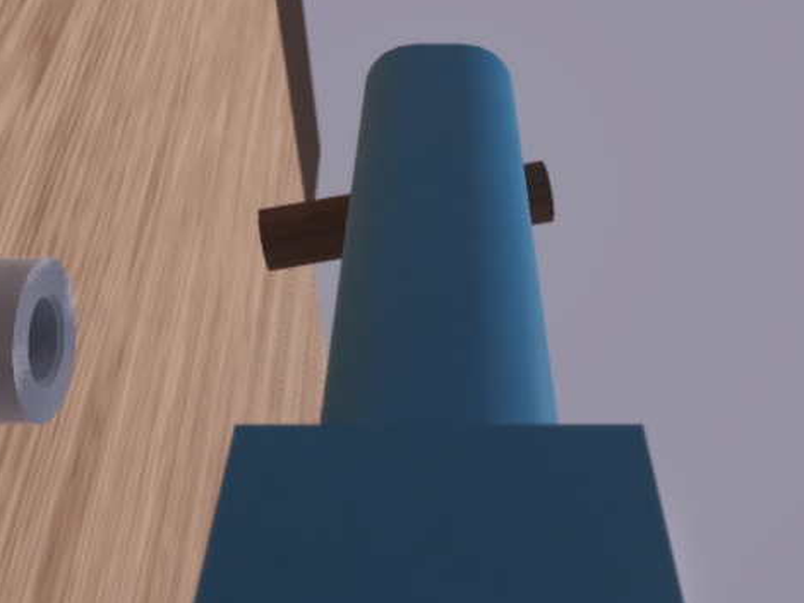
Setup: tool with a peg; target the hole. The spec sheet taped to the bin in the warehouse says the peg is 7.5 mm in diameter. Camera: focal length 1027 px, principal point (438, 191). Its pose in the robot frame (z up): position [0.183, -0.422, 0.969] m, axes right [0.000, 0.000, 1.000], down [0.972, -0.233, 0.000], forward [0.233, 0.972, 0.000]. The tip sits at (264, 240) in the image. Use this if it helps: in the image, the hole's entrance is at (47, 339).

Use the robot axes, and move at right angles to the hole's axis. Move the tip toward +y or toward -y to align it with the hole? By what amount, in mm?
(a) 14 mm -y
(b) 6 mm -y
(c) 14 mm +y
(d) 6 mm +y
a

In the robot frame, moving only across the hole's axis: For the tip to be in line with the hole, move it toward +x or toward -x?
+x

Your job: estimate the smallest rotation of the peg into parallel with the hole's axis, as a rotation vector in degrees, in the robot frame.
[5, 9, 0]

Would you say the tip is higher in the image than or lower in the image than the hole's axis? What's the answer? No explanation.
higher

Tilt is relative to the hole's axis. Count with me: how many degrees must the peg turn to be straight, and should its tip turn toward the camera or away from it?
2 degrees, away from the camera.

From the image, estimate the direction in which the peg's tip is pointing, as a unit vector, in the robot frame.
[0.15, -0.09, -0.98]

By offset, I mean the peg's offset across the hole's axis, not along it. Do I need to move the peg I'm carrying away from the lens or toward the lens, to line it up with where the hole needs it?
I need to move it toward the lens.

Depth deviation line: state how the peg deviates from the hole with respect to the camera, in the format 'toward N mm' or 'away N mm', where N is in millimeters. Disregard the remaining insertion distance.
away 11 mm

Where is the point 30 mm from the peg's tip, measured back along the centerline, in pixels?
(511, 197)

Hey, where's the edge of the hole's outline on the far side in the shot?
(62, 337)

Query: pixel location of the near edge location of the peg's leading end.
(260, 238)

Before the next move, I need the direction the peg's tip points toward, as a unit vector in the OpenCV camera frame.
[-0.98, 0.17, -0.05]

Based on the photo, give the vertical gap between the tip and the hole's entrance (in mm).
21 mm

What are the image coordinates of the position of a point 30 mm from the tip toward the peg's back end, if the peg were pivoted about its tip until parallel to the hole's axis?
(516, 240)

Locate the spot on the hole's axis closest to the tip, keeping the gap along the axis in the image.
(246, 339)
